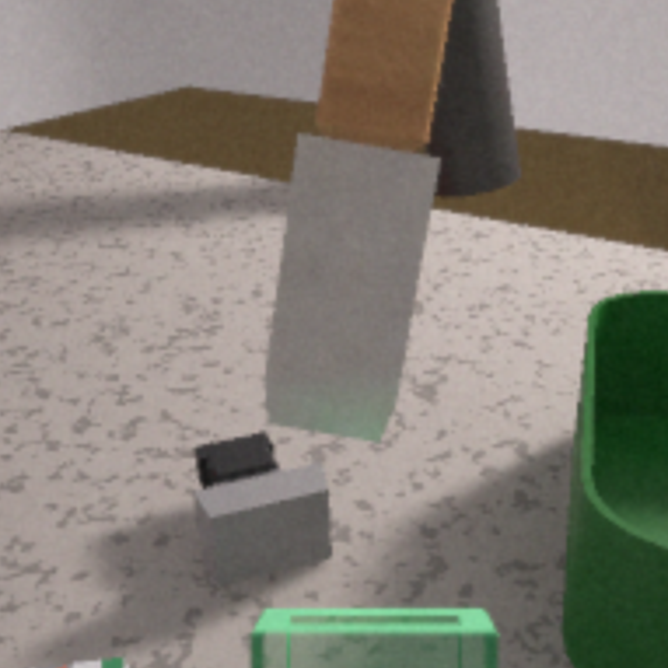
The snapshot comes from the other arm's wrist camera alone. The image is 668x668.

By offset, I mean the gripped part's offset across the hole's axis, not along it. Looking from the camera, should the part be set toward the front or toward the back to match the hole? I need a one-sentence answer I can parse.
It should be set toward the front.
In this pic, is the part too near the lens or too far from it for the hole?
Too far
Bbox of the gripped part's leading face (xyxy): [267, 422, 380, 442]
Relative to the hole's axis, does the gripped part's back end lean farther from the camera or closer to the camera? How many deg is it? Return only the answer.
Closer, 14°
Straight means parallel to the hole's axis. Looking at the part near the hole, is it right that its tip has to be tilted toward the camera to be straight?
Yes
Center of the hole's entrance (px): (374, 620)
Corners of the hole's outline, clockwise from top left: (290, 615), (458, 615), (461, 624), (286, 624)
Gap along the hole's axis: 29.7 mm
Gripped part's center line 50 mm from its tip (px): (370, 144)
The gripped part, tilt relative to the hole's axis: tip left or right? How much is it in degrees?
Left, 9°
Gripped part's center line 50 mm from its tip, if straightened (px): (323, 151)
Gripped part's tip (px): (324, 432)
